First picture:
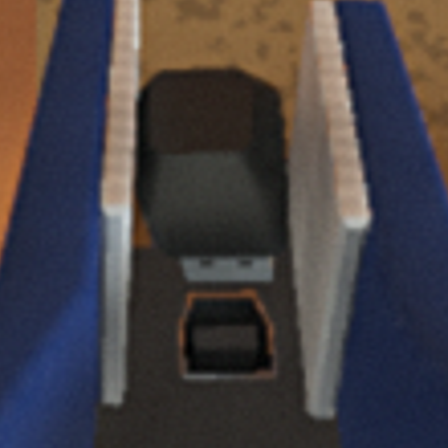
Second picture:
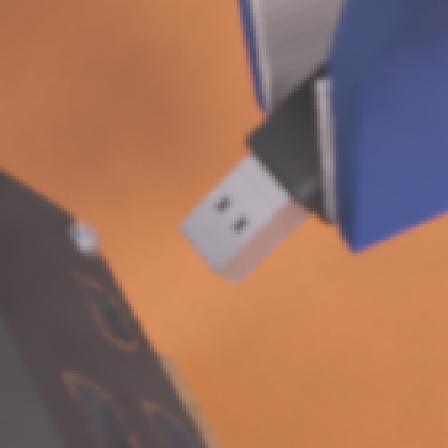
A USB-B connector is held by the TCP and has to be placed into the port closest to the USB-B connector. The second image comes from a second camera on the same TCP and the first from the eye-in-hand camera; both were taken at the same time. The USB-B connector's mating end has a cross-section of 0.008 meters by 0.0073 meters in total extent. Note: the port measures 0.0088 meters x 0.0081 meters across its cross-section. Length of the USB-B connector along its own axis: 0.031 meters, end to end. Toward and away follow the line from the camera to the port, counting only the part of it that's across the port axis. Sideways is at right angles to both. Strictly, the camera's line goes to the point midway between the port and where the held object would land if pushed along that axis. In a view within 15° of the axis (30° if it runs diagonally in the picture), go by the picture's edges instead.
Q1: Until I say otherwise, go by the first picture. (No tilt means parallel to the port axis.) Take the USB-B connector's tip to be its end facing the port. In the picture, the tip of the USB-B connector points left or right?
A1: right
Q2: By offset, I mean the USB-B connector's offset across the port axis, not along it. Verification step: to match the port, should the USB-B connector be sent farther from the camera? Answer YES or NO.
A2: NO
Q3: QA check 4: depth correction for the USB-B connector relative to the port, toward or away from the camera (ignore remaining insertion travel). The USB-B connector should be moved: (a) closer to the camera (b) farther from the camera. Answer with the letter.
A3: a
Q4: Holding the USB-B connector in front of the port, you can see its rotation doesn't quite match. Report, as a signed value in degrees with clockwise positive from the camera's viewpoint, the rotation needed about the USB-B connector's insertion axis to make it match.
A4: -5 degrees
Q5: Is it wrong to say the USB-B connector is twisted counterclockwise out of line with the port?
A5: Yes
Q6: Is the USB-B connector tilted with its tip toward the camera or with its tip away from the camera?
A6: It's tilted 7° with its tip away from the camera.
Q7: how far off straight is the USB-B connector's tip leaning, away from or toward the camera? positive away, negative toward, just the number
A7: +7°
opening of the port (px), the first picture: [225, 334]
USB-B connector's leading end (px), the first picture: [230, 244]
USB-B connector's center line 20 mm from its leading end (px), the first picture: [212, 164]
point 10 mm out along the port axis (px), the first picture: [233, 295]
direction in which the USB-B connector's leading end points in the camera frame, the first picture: [0.17, 0.54, 0.82]
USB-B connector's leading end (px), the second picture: [211, 259]
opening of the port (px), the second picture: [109, 314]
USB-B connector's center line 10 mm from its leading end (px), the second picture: [274, 197]
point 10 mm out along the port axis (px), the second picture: [180, 263]
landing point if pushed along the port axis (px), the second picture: [124, 321]
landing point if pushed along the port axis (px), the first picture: [221, 296]
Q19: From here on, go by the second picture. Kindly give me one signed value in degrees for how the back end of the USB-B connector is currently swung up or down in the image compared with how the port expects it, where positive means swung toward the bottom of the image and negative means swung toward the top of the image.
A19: -10°
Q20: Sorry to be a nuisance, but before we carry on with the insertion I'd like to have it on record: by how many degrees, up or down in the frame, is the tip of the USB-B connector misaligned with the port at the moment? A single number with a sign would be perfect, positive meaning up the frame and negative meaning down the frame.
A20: -10°
